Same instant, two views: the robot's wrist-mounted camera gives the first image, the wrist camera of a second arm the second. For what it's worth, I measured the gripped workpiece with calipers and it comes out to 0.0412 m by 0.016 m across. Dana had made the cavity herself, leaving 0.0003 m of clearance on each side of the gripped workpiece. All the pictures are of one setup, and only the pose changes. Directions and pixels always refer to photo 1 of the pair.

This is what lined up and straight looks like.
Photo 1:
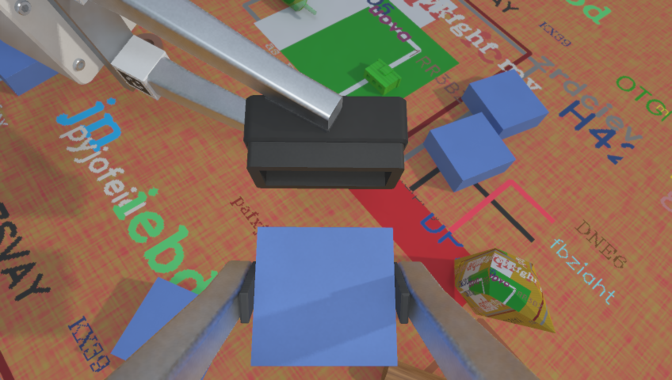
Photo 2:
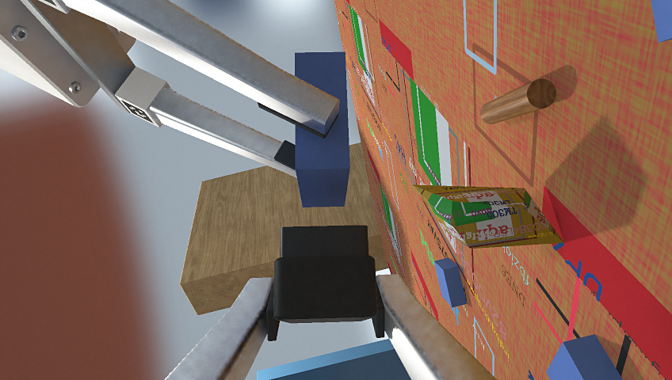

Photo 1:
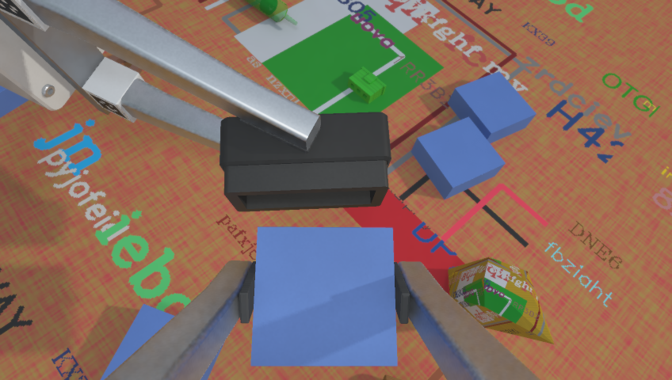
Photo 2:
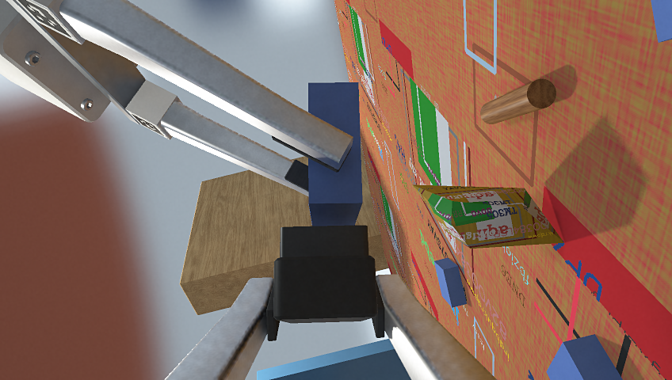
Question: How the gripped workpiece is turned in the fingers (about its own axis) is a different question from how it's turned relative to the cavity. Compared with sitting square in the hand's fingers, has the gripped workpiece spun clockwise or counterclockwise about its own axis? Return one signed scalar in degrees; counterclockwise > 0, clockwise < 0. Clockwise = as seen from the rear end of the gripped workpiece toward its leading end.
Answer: 0
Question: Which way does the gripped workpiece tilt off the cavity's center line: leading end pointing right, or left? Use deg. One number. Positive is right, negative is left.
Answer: 3
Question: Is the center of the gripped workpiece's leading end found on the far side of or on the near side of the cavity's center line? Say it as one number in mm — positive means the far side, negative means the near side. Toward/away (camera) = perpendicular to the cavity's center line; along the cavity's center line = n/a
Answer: 3.6
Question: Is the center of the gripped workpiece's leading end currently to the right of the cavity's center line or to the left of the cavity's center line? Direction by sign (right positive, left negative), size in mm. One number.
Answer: 5.1
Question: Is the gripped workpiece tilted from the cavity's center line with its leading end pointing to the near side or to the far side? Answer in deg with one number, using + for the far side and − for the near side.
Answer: -1

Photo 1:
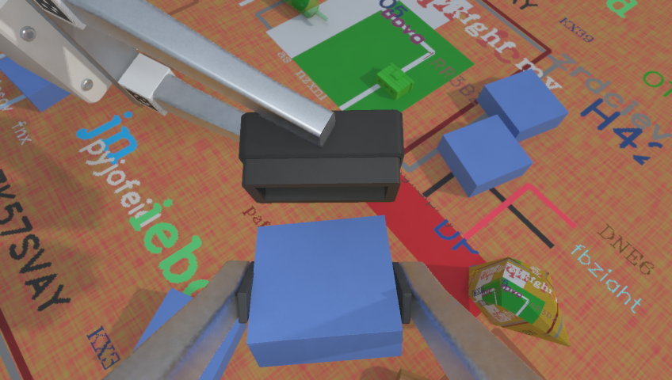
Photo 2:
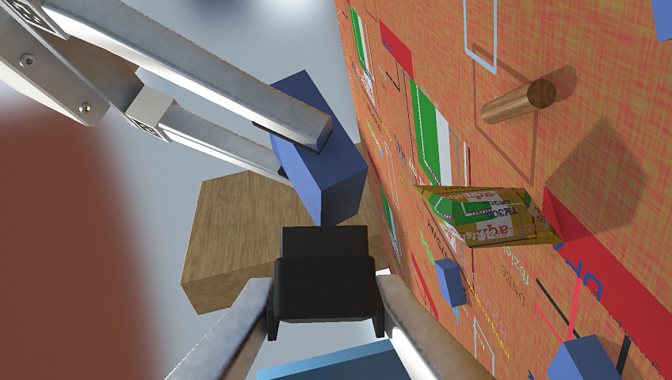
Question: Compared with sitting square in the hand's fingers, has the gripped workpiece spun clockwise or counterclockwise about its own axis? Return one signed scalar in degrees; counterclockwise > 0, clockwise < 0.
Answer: 6
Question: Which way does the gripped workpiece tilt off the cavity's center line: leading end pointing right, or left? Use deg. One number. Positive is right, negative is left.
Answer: -2
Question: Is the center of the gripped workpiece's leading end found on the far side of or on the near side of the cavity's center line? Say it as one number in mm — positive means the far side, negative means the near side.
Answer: 6.1
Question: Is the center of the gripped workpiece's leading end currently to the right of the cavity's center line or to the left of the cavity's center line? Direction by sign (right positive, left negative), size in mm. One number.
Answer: 0.3
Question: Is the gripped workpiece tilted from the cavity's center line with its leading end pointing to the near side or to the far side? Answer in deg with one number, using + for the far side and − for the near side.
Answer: 28

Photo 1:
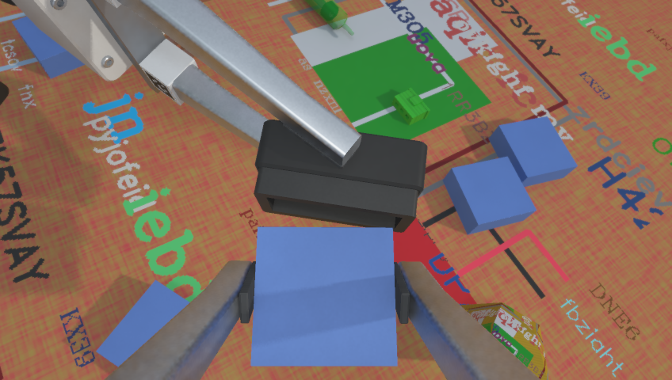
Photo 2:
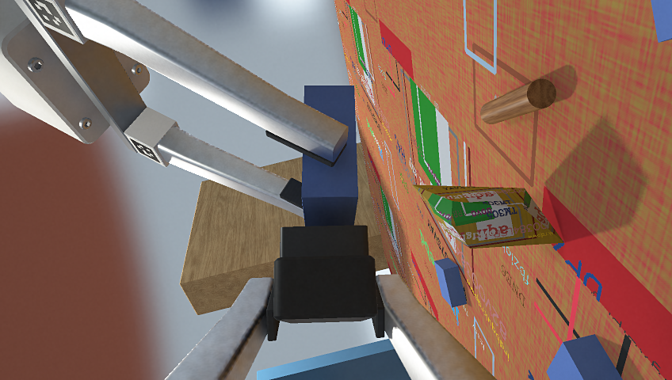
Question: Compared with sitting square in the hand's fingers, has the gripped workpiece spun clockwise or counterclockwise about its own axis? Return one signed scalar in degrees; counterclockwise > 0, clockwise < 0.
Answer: 0
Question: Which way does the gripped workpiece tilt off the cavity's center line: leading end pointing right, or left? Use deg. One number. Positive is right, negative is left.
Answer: -8
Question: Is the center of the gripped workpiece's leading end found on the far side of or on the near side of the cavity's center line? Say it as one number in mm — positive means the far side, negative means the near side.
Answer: 1.9
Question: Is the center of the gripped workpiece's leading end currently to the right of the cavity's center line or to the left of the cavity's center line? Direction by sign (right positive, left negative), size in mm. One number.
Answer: -1.7
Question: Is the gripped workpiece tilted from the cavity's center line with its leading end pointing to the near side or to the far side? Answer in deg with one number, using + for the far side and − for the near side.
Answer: -1
